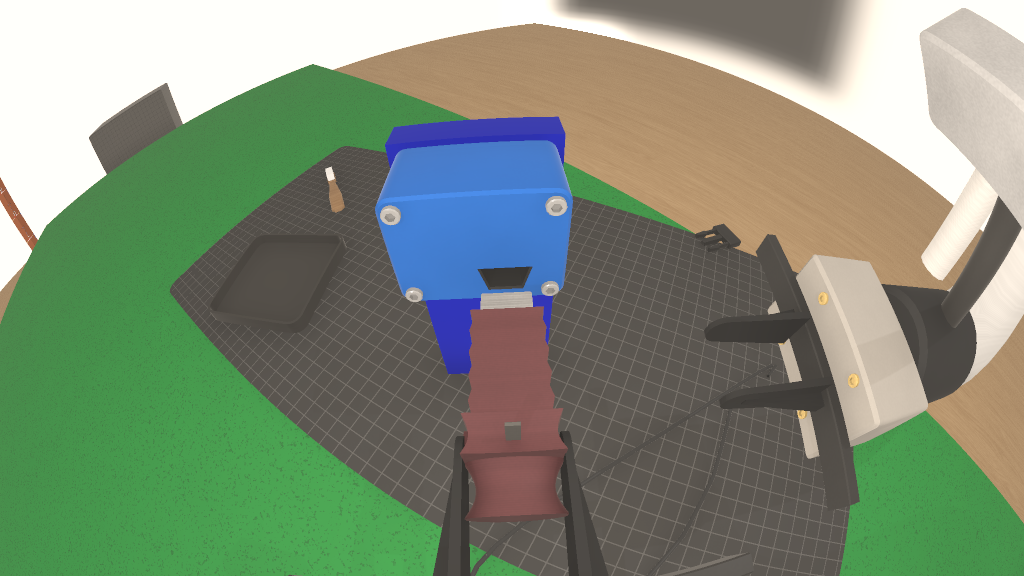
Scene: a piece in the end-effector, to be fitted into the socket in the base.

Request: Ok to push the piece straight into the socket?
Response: Yes. It's lined up and straight, so slide it straight in.

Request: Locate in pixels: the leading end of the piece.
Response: [506, 301]

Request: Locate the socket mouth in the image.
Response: [505, 278]

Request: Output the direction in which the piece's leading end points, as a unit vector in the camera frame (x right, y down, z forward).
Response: [-0.04, -0.74, 0.68]

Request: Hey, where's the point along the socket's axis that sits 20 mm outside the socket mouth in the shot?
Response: [507, 322]

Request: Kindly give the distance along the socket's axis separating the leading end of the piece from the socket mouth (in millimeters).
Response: 10.7 mm

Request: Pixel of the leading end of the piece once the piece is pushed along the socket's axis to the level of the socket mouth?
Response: [505, 278]
